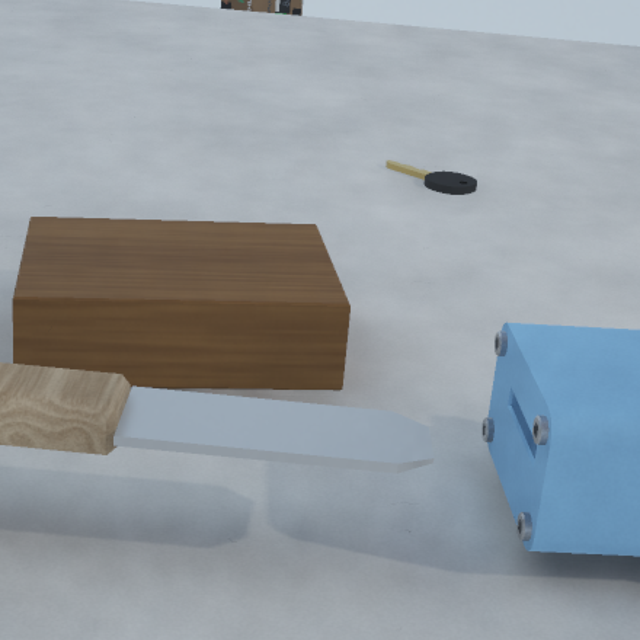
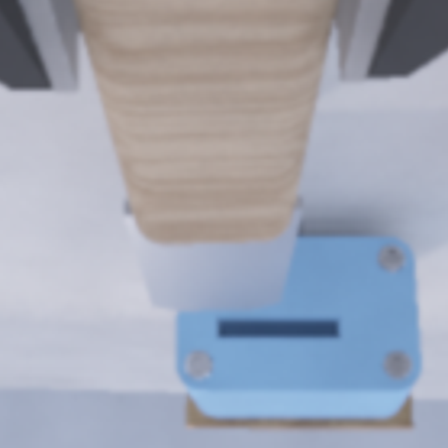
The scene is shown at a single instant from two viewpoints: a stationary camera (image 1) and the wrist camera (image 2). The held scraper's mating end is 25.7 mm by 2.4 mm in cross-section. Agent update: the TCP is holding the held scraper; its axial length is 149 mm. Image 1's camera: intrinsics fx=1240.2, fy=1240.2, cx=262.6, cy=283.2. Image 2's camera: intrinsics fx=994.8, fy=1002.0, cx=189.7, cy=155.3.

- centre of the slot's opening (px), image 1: (521, 424)
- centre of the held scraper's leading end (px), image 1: (431, 444)
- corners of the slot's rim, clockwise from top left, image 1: (511, 389), (536, 446), (533, 463), (508, 405)
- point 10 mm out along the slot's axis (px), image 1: (478, 422)
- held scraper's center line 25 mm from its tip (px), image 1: (318, 433)
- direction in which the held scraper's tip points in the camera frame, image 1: [1.00, 0.09, -0.02]
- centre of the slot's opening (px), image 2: (278, 327)
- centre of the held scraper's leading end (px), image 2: (216, 307)
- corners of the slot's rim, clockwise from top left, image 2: (218, 319), (338, 318), (339, 336), (218, 337)
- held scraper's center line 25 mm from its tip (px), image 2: (215, 278)
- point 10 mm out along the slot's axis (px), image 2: (277, 318)
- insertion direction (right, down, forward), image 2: [0.10, 0.37, 0.92]
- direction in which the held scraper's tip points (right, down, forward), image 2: [0.03, 0.36, 0.93]
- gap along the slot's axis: 0.023 m
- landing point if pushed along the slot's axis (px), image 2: (224, 330)
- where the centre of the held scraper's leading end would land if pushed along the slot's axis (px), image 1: (533, 449)

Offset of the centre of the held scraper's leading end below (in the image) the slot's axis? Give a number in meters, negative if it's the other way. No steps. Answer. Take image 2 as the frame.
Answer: 0.000

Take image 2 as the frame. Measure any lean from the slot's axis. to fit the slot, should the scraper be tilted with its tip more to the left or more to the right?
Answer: right

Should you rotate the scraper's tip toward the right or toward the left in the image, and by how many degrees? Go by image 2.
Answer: Toward the right, 4.1°

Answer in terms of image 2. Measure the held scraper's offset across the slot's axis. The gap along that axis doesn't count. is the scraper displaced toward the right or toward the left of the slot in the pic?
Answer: toward the left

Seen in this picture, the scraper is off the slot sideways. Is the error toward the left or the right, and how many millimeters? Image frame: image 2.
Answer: Toward the left, 12 mm

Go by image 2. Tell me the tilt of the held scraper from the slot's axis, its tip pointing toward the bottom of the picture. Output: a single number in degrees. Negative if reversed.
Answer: -0.9

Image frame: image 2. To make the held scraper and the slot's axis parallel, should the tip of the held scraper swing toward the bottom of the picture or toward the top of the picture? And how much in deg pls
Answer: down, 0.9°
